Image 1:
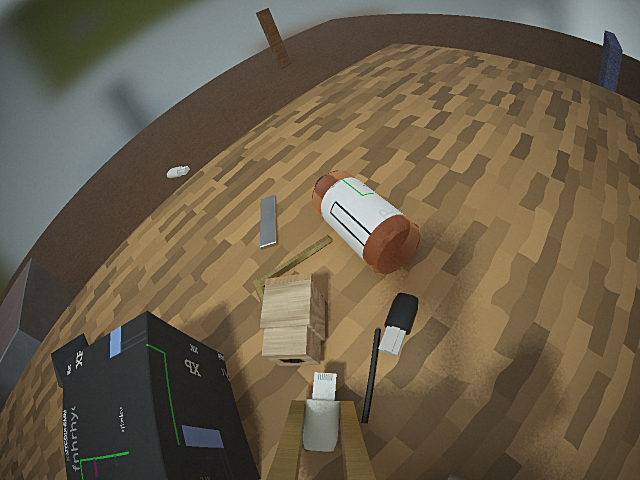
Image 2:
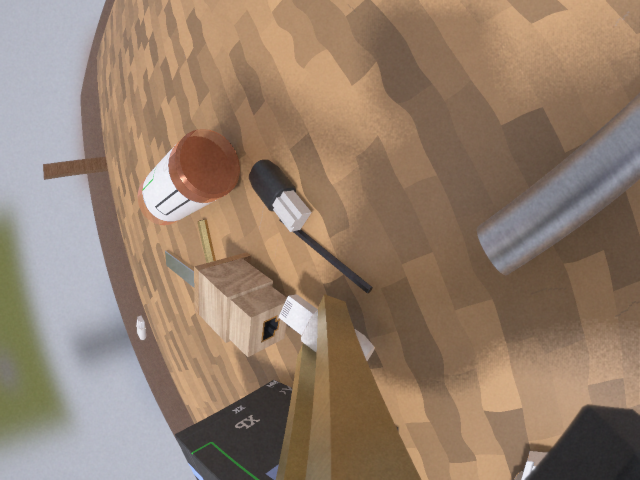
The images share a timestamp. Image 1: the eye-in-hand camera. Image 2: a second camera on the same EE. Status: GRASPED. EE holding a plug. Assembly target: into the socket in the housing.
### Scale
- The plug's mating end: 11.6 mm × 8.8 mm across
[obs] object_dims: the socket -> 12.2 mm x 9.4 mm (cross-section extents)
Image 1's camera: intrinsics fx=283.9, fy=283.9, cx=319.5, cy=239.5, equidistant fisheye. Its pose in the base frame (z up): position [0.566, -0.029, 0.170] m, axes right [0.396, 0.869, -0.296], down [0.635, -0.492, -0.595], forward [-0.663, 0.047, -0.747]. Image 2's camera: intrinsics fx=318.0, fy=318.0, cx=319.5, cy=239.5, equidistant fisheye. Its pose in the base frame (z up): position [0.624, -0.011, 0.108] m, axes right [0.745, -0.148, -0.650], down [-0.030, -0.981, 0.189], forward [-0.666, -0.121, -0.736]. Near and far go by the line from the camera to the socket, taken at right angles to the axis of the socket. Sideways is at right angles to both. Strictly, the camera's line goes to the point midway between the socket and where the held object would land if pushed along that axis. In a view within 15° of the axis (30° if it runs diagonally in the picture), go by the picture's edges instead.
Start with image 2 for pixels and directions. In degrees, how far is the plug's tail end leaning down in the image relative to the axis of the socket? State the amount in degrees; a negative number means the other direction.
1
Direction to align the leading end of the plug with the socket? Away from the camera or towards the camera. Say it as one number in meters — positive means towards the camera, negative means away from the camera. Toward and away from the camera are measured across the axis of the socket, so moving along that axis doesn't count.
-0.0132
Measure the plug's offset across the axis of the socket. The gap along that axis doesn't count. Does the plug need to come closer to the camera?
No.
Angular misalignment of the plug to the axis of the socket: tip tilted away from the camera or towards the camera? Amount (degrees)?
7° towards
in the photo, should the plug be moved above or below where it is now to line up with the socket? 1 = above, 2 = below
2
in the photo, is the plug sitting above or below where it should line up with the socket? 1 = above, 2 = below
1
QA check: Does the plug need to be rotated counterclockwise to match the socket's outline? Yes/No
Yes
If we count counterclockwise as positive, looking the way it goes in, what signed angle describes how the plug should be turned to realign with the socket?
17°
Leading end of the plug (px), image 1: (325, 373)
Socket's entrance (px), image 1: (292, 360)
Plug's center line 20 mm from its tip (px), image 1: (322, 409)
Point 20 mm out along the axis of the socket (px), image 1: (290, 394)
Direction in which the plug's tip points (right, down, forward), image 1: [0.08, -0.84, 0.54]
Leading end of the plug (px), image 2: (287, 305)
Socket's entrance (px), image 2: (269, 329)
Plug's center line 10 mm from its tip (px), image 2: (303, 317)
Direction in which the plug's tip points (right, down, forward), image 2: [-0.76, -0.46, 0.46]
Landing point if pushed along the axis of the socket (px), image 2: (275, 296)
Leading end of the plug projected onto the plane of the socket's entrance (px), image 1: (325, 359)
